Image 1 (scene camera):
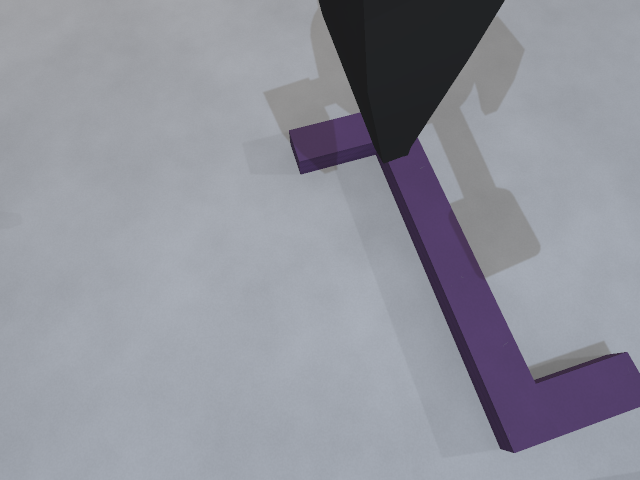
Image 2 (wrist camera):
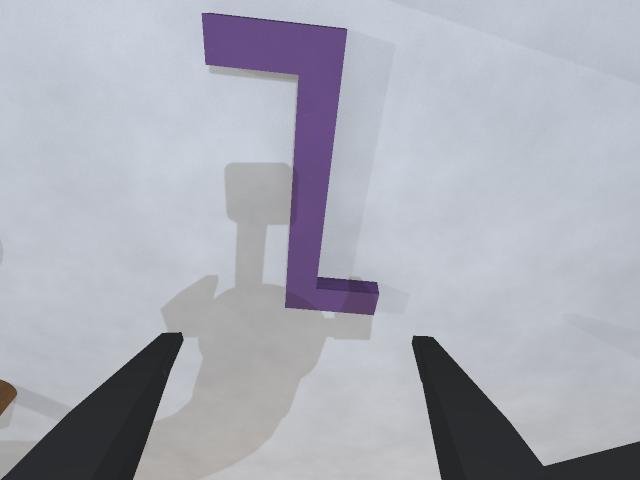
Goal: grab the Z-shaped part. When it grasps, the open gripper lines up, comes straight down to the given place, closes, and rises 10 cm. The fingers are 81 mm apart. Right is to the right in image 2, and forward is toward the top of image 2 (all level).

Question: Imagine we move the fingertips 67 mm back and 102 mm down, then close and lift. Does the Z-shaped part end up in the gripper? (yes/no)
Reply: no

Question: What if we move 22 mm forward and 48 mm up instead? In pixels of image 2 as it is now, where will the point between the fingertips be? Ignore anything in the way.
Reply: (275, 448)

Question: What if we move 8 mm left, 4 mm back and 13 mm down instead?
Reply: (279, 318)

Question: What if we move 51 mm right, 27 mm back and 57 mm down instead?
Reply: (403, 289)

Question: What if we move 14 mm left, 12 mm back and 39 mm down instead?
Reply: (273, 289)
